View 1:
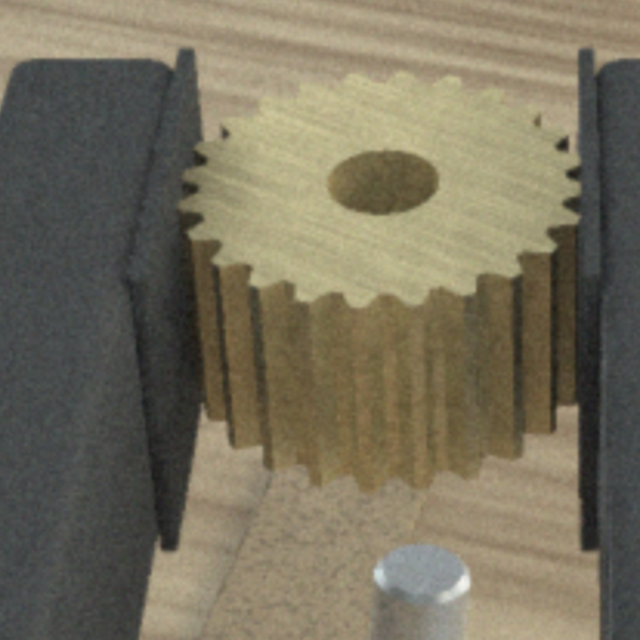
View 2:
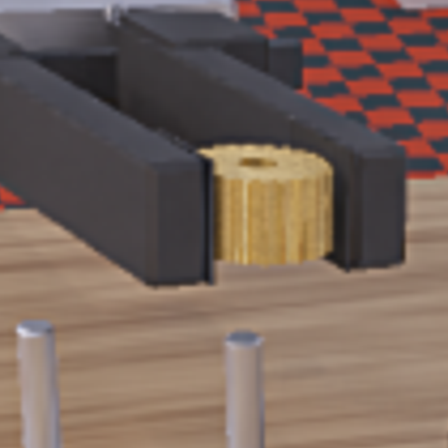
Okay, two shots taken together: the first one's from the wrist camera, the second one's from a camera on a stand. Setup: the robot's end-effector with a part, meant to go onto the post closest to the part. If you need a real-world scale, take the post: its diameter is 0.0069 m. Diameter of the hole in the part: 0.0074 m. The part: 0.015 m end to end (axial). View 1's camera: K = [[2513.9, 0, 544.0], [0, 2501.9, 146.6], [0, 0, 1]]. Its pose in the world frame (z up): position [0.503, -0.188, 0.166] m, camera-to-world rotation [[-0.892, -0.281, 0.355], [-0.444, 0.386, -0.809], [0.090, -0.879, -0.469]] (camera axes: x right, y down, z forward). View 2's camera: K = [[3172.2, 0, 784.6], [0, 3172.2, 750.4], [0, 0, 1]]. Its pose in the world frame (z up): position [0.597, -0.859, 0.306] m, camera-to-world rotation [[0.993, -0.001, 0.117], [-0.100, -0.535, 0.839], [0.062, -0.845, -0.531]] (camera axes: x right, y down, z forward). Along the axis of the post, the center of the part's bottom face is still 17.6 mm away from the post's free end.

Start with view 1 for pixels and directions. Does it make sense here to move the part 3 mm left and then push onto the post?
Not yet. That move goes the wrong way. Tilt the part's tail end 5.1 degrees right and 6.5 degrees away from the camera, pivoting on its bottom. Shift the part 3 mm right. Then push it straight on.
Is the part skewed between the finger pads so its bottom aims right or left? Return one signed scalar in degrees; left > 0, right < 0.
0.0
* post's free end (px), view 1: [423, 568]
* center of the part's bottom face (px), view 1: [391, 361]
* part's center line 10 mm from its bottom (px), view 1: [386, 245]
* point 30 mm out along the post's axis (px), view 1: [453, 208]
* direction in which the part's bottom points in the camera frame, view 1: [0.00, 0.82, 0.57]
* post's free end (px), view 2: [242, 337]
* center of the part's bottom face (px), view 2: [257, 245]
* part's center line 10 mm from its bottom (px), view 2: [257, 191]
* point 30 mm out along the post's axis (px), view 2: [238, 184]
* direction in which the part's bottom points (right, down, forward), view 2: [-0.08, 0.91, 0.40]
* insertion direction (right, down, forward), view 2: [-0.06, 0.84, 0.53]
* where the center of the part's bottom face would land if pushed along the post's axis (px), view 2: [259, 334]
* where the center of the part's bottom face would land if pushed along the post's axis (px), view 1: [376, 565]
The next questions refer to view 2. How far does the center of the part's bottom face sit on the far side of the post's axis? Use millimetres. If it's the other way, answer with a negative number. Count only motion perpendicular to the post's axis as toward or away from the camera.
1
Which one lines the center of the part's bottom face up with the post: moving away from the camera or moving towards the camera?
towards
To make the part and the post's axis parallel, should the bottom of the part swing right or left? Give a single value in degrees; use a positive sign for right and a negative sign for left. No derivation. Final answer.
2.1
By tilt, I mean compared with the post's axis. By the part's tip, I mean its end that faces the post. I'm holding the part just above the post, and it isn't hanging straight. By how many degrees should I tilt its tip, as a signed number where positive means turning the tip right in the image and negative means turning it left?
2.1°
